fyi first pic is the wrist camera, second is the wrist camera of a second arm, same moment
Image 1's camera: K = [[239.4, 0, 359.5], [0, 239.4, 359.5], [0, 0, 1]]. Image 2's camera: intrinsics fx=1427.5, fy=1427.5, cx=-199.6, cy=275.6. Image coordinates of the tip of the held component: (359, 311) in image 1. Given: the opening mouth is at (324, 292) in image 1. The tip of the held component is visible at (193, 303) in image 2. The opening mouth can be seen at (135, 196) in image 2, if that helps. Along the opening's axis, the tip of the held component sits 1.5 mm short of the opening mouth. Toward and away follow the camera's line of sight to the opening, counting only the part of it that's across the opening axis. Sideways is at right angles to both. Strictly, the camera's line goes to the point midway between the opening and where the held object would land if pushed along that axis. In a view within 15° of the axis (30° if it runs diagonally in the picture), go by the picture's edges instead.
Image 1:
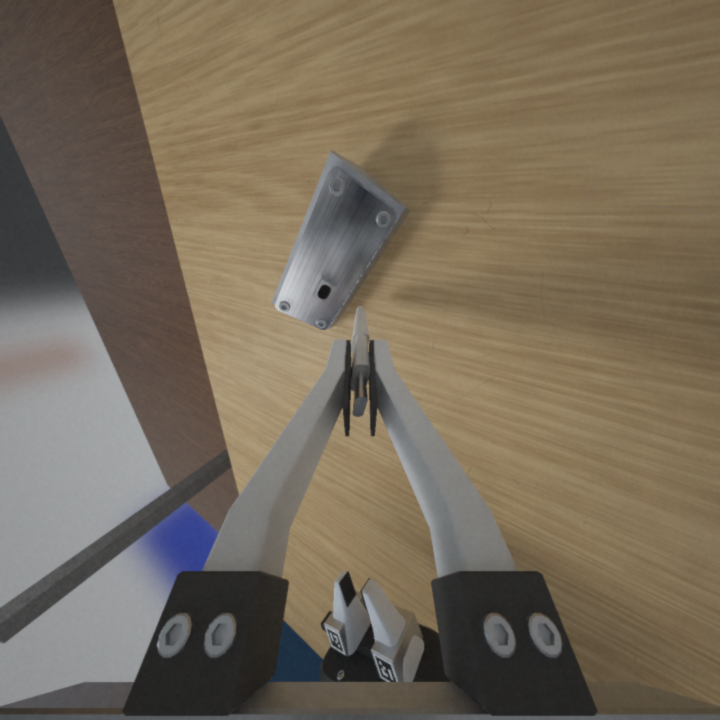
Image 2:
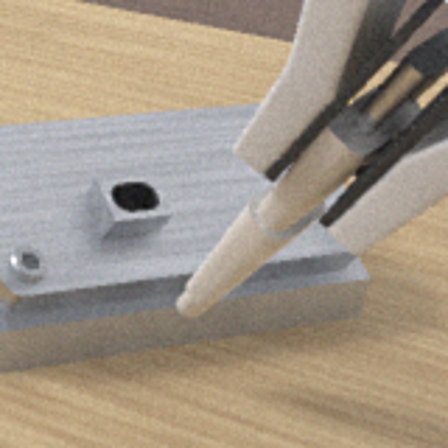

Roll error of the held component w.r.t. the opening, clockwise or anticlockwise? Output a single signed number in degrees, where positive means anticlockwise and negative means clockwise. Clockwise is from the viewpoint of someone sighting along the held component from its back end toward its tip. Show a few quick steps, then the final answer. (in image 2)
Across its tip, its midline runs from (185, 293) to (202, 312)
Matched to the opening, that would run from (188, 292) to (198, 314)
So it's rolled about 22° anticlockwise
So: +22
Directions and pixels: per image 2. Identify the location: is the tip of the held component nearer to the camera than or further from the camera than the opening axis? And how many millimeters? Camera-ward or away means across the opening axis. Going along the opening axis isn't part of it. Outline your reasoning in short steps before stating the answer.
Image 2: tip at (193, 303), opening at (135, 196)
Image 1: tip at (359, 311), opening at (324, 292)
Let g be the gap along the axis, d the offset away from image 2's camera, and s the offset to the right in image 2
s ≈ 20.0 mm
In image 2 it looks -8.4 mm out along the axis: 0.71 g + 0.71 d - 0.04 s = -8.4
In image 1 it looks 5.4 mm out along the axis: 0.5 g - 0.82 d - 0.27 s = 5.4
Solving: g = 1.5 mm, d = -12.2 mm
So: nearer, 12.2 mm
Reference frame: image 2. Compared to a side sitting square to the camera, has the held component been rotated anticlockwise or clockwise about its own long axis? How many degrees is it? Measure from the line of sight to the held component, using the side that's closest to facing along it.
clockwise, 8°
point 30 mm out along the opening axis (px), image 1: (317, 323)
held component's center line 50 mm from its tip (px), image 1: (359, 373)
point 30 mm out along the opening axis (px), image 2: (218, 94)
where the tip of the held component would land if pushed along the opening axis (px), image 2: (189, 307)
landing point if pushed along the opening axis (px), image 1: (359, 309)
